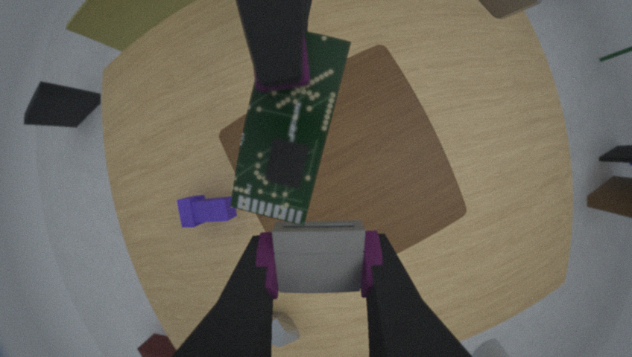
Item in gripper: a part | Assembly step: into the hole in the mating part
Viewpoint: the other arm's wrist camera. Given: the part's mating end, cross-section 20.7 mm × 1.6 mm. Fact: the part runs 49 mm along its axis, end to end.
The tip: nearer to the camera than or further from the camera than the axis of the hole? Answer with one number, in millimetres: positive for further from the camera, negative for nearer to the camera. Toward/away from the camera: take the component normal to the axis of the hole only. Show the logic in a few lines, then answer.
Tip at (266, 215), hole at (318, 226)
Gap along the axis ≈ 5.6 mm
Pushed straight in, it lands at (268, 233)
Its miss has a component of 5.4 px nearer to the camera
Scale that way ≈ 1.54 px/mm
Offset = 5.4 / 1.54 = 3.5 mm
So: -3.5

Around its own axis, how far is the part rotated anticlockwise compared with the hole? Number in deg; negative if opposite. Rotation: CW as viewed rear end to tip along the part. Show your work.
Across its tip, its midline runs from (231, 206) to (304, 224)
Matched to the hole, that would run from (231, 206) to (304, 224)
So it's rolled about 0°
So: 0

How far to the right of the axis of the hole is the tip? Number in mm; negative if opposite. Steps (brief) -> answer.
Tip at (266, 215), hole at (318, 226)
Gap along the axis ≈ 5.6 mm
Pushed straight in, it lands at (268, 233)
Its miss has a component of 50.4 px to the left
Scale that way ≈ 3.5 px/mm
Offset = 50.4 / 3.5 = 14.4 mm
So: -14.4

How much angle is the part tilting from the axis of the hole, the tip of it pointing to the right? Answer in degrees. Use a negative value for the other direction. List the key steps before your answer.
Tip at (266, 215)
30 mm back along its center line: (291, 103)
If it were straight, that would be at (260, 101)
The difference has a component of 31.4 px to the right
At about 4.06 px/mm, that's 31.4 / 4.06 = 7.7 mm
Its rear end leans asin(7.7 / 30) = 15° that way, so its tip points to the left
So: -15
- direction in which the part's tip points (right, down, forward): [-0.24, 0.94, 0.22]
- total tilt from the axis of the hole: 15 degrees
